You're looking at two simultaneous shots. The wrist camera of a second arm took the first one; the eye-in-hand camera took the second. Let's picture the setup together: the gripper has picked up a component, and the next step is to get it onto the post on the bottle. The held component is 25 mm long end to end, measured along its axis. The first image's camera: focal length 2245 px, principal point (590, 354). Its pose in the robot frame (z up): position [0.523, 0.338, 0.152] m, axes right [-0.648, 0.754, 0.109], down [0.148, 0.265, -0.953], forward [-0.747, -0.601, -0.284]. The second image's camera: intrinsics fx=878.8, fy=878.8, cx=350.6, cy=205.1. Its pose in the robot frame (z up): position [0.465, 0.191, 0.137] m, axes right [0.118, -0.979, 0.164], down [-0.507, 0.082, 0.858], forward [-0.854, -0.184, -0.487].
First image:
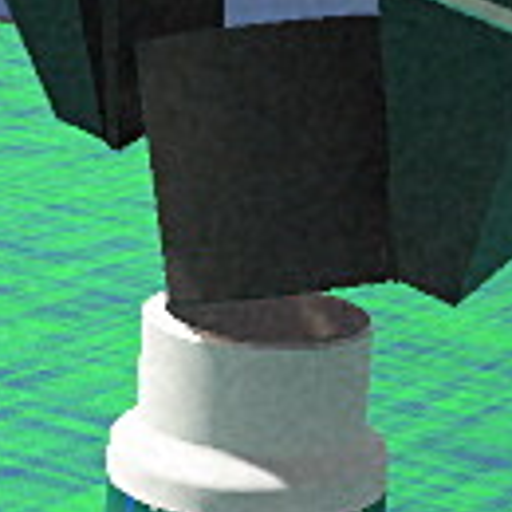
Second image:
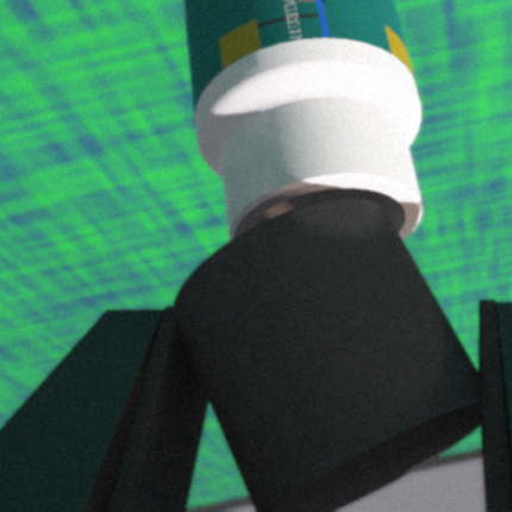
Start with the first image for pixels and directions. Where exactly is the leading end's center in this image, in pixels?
(307, 286)
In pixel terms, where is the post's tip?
(260, 312)
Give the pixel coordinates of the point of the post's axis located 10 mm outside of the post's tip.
(266, 216)
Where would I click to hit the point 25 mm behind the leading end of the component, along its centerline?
(275, 35)
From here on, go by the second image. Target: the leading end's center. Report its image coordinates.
(283, 267)
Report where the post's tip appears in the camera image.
(327, 229)
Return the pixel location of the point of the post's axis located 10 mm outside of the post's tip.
(340, 306)
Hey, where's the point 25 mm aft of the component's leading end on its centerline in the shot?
(381, 464)
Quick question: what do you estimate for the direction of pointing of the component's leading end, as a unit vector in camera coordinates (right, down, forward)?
[-0.44, -0.80, 0.41]
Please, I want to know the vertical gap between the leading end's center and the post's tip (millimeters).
4.1 mm
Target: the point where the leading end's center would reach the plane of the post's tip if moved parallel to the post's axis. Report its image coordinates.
(279, 237)
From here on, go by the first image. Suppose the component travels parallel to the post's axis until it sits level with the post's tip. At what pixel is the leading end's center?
(304, 325)
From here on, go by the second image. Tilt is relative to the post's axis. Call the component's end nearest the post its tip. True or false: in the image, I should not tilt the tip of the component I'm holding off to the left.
True
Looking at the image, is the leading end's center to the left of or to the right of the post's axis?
Left
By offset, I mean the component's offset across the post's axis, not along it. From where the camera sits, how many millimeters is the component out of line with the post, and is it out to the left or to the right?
5.8 mm, to the left
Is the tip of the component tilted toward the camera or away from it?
toward
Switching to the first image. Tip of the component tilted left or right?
Right
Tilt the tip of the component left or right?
Left
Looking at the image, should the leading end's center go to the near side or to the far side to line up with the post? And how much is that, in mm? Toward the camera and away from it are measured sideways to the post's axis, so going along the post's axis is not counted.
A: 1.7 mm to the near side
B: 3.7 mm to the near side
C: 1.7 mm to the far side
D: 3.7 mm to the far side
D
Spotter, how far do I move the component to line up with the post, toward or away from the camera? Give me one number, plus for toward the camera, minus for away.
-3.7 mm
